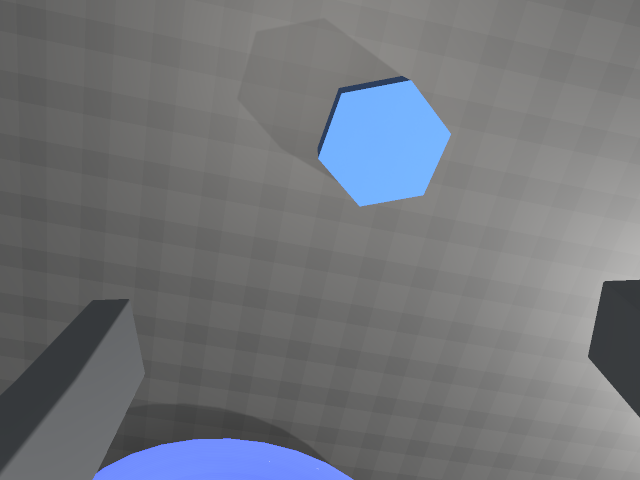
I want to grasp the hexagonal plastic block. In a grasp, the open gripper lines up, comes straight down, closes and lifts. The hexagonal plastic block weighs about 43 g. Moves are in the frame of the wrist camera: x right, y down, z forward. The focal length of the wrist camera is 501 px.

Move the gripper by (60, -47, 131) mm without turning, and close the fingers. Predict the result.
A finger hits the hexagonal plastic block on the way in.

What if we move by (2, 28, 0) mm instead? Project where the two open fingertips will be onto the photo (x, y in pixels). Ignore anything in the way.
(146, 465) and (604, 448)

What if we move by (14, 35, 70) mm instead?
(247, 398) and (527, 387)
